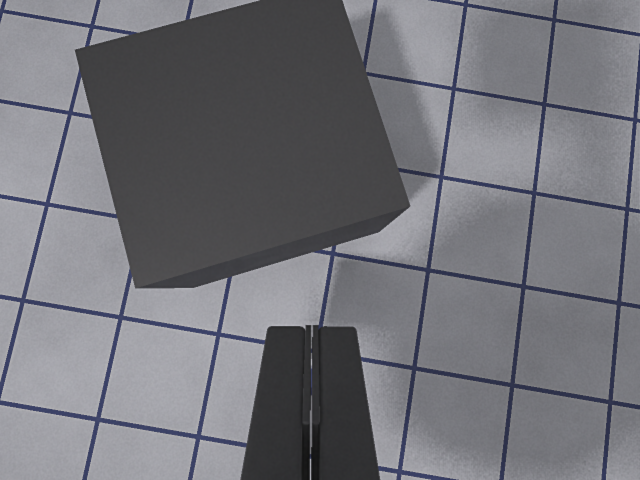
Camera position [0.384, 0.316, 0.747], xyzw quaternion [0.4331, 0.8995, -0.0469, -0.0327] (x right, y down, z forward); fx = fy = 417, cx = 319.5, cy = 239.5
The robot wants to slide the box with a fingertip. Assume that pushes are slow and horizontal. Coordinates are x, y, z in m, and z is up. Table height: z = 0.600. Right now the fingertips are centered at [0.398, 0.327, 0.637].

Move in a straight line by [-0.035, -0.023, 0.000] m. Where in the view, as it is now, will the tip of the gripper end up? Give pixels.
[327, 199]

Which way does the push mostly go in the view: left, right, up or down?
up

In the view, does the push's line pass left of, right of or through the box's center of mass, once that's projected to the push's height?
Right of it

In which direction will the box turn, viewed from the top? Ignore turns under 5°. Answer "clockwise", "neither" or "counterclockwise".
counterclockwise
